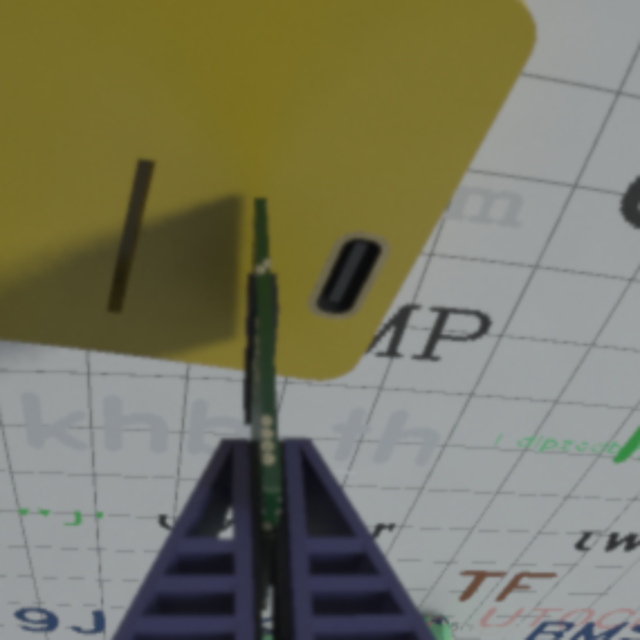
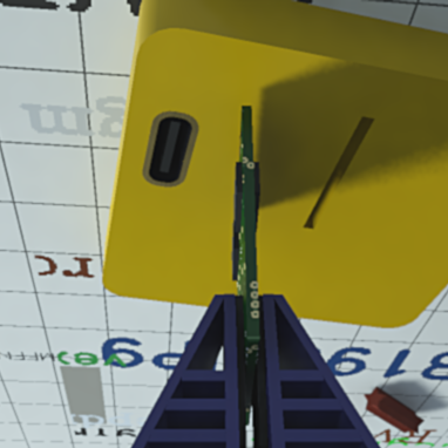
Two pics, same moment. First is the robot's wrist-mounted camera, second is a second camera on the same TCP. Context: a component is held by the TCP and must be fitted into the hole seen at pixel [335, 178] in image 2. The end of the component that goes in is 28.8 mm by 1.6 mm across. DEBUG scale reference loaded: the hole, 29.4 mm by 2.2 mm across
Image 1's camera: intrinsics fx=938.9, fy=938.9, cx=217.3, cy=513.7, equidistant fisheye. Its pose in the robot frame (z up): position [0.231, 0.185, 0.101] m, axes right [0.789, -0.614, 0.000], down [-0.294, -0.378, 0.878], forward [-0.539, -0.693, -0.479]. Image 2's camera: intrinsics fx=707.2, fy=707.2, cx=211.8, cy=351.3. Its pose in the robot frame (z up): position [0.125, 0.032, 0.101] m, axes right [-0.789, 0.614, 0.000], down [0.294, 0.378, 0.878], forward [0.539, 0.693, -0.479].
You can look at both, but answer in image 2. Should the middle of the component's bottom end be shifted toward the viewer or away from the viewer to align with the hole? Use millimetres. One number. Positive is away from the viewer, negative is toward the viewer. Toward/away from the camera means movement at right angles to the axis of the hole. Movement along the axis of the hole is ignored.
7.0
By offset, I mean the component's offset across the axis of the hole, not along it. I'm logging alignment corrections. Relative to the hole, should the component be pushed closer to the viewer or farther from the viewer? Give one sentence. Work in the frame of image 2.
It should be pushed farther from the viewer.
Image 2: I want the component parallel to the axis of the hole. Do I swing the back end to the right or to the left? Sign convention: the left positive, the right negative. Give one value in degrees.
0
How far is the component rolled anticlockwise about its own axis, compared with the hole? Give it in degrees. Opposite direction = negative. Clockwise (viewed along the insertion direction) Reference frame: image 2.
13
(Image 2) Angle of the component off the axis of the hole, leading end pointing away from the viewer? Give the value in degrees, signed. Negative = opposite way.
0
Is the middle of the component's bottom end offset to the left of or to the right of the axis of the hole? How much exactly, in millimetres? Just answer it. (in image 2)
Left, 16.2 mm
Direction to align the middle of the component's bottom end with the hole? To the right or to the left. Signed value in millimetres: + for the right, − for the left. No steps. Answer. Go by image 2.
16.2
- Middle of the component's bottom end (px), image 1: [256, 276]
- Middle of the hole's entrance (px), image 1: [128, 242]
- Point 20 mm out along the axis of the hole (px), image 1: [119, 360]
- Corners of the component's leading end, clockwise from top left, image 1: [253, 196], [266, 197], [258, 343], [248, 343]
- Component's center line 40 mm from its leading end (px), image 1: [265, 541]
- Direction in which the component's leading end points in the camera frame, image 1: [0.00, -0.87, 0.49]
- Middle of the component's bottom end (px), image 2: [243, 168]
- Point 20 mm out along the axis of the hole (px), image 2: [345, 268]
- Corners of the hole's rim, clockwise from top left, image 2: [362, 116], [375, 118], [313, 229], [302, 227]
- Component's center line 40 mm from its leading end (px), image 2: [248, 374]
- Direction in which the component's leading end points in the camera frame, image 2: [0.00, -0.88, 0.47]
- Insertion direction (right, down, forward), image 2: [0.00, -0.88, 0.48]
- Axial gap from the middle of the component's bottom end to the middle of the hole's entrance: 2.0 mm
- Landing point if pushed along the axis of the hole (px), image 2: [242, 160]
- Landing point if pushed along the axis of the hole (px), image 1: [256, 265]
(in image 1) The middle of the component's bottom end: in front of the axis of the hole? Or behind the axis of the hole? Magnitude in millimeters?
Behind, 4.0 mm
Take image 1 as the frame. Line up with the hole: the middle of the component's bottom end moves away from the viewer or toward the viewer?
Toward
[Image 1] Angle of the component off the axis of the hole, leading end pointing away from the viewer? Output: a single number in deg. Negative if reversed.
0
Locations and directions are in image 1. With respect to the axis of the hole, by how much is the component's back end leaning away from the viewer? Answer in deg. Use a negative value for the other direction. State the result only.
0
